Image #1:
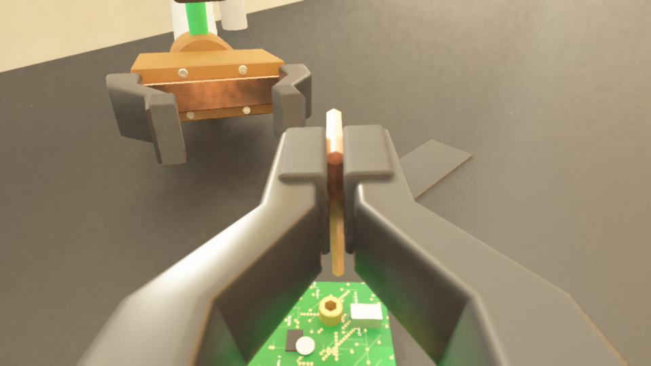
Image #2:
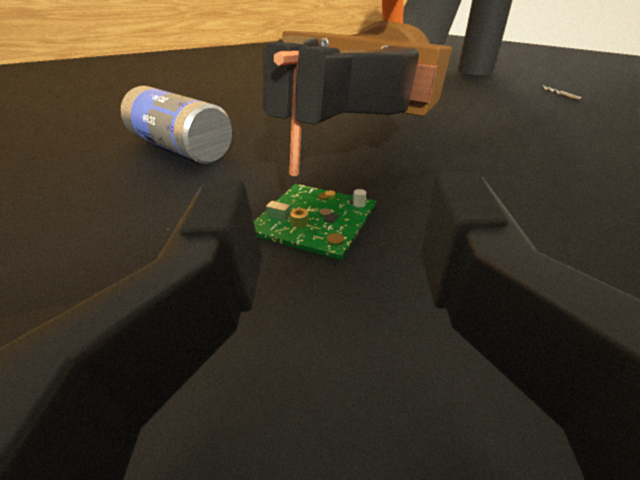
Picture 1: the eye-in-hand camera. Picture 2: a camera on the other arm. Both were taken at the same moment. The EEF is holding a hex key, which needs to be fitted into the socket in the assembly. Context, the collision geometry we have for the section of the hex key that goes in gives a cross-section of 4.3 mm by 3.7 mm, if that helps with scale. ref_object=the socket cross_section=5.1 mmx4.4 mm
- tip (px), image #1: (338, 271)
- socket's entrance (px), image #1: (330, 305)
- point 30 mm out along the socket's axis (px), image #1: (331, 247)
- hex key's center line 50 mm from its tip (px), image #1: (334, 145)
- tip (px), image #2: (294, 174)
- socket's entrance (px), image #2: (299, 212)
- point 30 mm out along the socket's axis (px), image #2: (297, 153)
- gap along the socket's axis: 19 mm
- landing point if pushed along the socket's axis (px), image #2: (295, 211)
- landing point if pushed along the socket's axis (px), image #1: (336, 306)

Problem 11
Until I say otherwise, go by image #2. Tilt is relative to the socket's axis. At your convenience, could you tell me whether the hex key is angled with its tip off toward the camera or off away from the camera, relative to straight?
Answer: Toward

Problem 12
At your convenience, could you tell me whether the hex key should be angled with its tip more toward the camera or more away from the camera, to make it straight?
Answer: Away

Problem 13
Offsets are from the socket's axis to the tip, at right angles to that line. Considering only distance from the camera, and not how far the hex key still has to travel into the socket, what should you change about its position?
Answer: Move it closer to the camera

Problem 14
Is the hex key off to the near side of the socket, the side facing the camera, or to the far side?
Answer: far

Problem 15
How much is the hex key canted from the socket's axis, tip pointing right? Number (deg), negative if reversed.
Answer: -5

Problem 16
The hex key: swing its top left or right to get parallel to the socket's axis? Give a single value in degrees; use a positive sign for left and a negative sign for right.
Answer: +5

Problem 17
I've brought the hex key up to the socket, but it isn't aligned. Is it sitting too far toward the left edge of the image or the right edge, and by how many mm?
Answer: The left edge, 2 mm

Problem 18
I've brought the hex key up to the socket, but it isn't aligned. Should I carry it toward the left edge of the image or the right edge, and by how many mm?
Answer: The right edge, 2 mm

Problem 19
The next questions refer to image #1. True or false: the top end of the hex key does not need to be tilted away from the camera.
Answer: False

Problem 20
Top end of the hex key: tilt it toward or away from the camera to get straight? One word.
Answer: away
